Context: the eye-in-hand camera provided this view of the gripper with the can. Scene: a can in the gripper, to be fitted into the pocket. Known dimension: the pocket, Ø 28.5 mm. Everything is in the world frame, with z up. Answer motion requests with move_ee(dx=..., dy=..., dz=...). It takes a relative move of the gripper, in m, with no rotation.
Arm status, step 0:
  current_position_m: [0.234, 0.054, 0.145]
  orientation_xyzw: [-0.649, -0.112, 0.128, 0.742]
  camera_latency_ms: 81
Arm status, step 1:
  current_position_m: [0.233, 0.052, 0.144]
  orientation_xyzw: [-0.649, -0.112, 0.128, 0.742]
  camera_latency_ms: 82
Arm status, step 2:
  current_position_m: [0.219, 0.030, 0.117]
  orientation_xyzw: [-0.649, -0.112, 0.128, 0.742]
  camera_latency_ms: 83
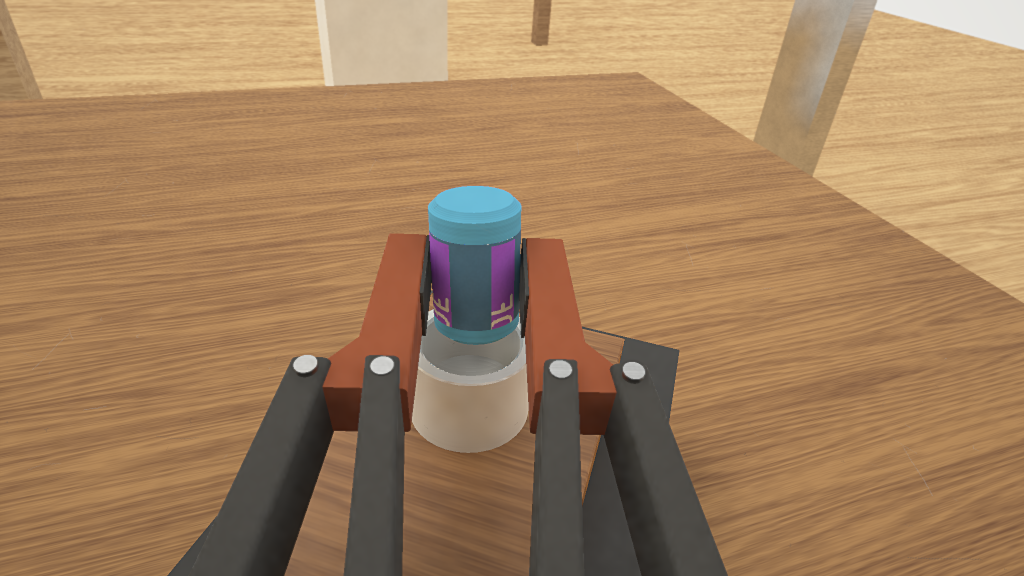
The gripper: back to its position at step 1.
move_ee(dx=0.014, dy=0.022, dz=0.027)

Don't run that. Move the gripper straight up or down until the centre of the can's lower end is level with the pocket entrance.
move_ee(dx=0.000, dy=0.000, dz=-0.005)

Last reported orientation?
[-0.649, -0.112, 0.128, 0.742]
